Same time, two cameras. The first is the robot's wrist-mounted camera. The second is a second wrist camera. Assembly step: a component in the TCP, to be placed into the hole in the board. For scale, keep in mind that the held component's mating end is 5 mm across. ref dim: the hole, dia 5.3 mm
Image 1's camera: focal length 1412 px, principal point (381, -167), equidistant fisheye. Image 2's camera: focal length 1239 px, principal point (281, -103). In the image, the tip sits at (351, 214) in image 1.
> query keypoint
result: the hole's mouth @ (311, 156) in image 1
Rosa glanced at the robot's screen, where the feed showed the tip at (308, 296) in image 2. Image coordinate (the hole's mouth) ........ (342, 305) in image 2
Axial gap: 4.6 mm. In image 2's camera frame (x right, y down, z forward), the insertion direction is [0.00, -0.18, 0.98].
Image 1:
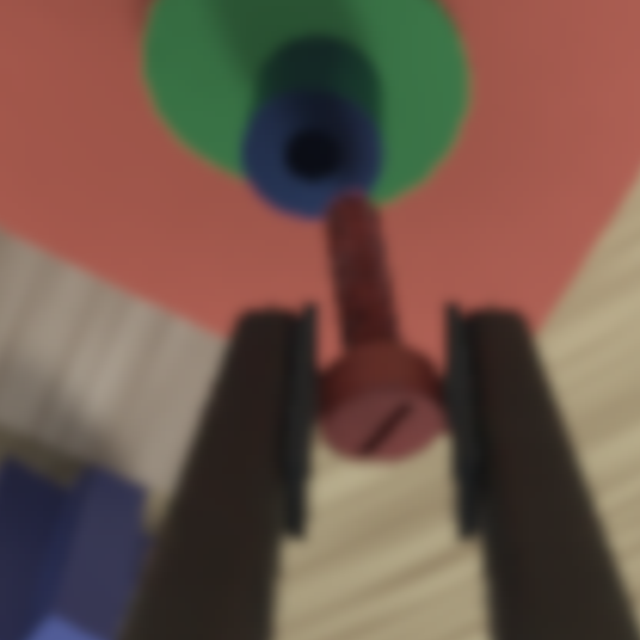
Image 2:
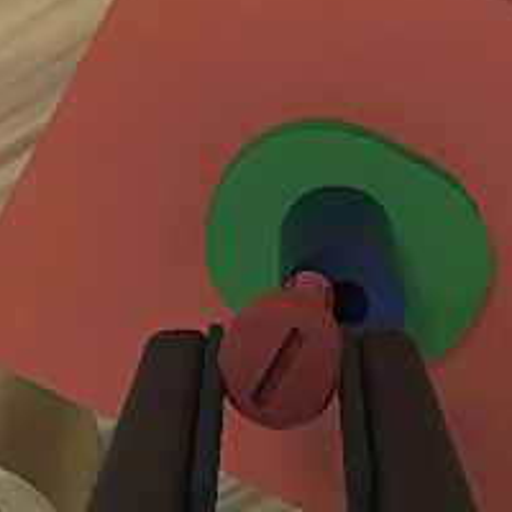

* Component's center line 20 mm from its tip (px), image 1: (378, 388)
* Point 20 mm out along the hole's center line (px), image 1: (299, 262)
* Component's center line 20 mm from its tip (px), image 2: (284, 352)
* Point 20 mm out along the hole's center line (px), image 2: (354, 425)
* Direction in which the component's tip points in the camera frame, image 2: [0.12, 0.10, 0.99]
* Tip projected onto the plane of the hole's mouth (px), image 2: (307, 273)
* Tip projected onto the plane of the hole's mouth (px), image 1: (352, 191)
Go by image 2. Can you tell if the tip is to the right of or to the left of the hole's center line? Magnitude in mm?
Left, 3.2 mm
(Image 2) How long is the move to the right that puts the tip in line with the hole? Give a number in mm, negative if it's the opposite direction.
3.2
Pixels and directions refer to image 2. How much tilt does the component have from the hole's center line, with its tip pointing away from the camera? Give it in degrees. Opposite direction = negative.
16
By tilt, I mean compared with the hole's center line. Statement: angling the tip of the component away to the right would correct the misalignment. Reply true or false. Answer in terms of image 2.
false
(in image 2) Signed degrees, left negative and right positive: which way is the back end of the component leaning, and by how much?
-6°
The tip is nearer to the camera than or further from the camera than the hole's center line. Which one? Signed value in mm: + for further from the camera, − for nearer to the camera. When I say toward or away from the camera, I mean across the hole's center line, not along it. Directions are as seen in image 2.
-3.6
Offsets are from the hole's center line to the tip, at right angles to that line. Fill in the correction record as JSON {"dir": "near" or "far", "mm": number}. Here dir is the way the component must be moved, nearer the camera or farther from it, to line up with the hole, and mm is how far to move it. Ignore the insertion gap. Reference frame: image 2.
{"dir": "far", "mm": 3.6}
